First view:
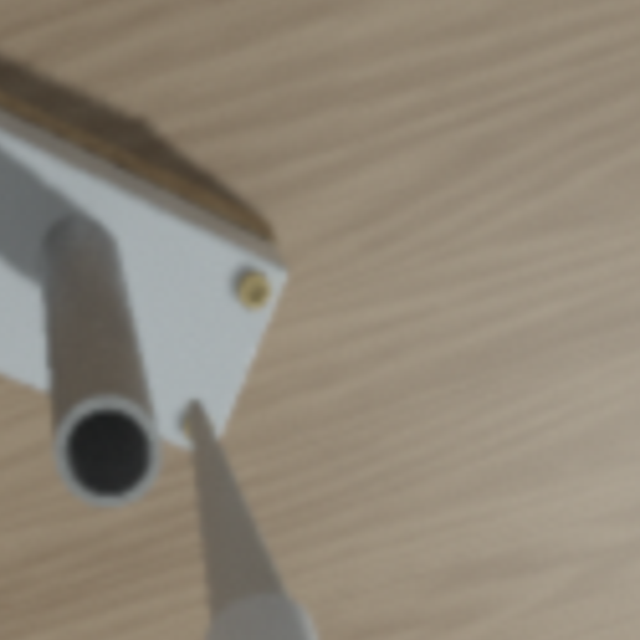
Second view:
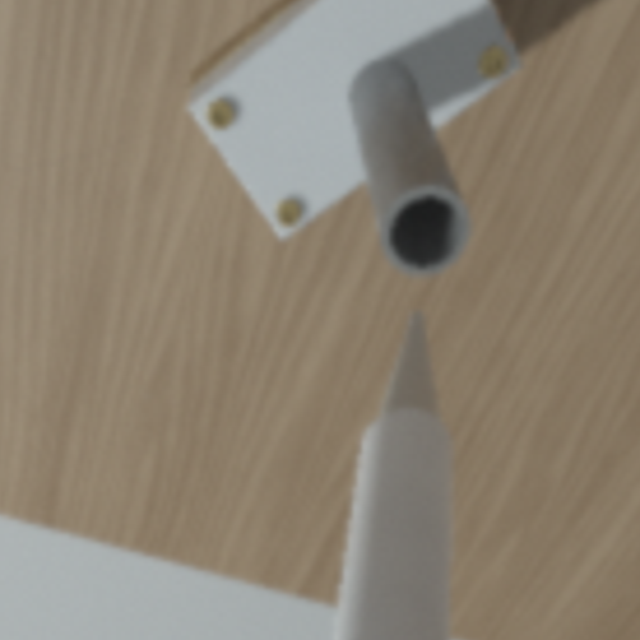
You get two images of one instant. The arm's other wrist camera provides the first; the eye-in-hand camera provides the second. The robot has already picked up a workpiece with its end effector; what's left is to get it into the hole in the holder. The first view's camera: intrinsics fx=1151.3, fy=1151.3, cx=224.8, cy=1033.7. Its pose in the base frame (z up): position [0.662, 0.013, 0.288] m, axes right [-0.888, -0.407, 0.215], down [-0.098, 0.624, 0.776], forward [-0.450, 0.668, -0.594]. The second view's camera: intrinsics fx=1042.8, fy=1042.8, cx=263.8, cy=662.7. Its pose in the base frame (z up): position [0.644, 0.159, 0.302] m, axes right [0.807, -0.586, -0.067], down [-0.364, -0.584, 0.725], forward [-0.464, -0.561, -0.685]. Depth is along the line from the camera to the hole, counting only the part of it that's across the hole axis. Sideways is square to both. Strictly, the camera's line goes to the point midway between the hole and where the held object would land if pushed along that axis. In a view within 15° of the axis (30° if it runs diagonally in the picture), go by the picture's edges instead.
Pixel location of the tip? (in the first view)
x=194, y=406

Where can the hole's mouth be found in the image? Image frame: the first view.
x=108, y=454

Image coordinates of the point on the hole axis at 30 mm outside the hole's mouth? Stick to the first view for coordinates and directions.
x=123, y=553

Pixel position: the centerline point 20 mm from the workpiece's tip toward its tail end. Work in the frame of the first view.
x=217, y=489

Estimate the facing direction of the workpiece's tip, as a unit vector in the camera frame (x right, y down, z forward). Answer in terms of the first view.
[-0.17, -0.85, 0.51]

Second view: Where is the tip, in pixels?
x=417, y=315

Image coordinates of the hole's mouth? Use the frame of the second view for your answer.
x=425, y=232

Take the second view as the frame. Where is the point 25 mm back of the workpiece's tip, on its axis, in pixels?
x=412, y=374

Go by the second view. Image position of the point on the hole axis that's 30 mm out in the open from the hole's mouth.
x=448, y=304

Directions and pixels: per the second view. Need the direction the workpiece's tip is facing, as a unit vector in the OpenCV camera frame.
[0.14, -0.65, 0.75]

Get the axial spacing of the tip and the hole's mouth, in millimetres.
2.4

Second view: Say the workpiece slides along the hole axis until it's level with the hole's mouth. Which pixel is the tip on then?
x=415, y=310

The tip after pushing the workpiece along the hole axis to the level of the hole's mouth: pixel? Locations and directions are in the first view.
x=192, y=399

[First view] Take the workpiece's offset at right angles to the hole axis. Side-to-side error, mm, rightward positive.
13.9 mm

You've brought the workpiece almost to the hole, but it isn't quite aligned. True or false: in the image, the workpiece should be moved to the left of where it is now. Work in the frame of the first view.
True

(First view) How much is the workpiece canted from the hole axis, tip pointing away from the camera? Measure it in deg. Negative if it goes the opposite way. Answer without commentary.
-9

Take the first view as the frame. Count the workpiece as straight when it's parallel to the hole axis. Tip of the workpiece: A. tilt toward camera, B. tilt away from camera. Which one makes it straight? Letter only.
B

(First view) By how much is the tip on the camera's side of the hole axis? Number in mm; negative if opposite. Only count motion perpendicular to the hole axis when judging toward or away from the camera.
4.9

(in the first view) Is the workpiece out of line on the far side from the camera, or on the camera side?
On the camera side, 4.9 mm.
